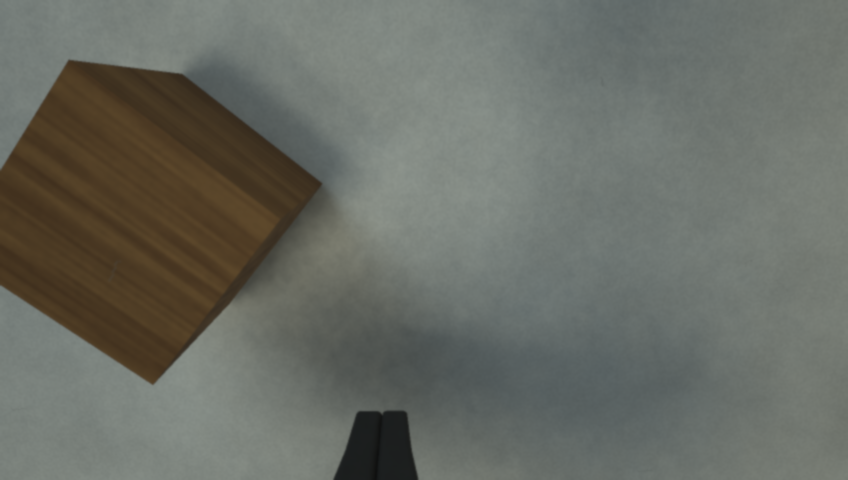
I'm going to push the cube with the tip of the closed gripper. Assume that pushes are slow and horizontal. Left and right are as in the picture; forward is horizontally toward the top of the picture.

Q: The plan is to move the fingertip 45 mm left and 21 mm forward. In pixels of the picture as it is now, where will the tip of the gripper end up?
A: (154, 334)

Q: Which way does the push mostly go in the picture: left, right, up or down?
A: left

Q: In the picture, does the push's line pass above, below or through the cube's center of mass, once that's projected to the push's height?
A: Below it

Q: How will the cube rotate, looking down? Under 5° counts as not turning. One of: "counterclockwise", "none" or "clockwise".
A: clockwise
